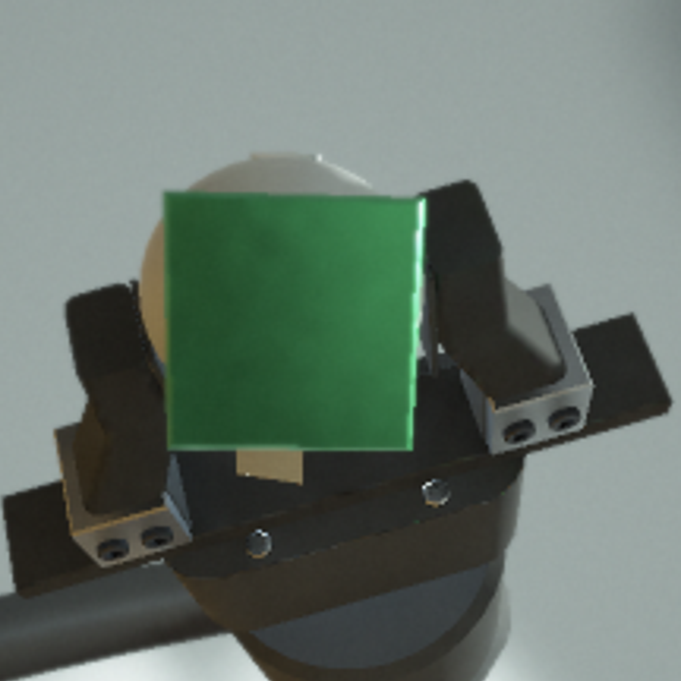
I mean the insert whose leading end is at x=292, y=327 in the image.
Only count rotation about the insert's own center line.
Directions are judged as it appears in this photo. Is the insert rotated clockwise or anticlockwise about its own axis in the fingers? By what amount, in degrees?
17° clockwise
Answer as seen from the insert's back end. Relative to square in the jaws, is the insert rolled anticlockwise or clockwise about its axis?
anticlockwise
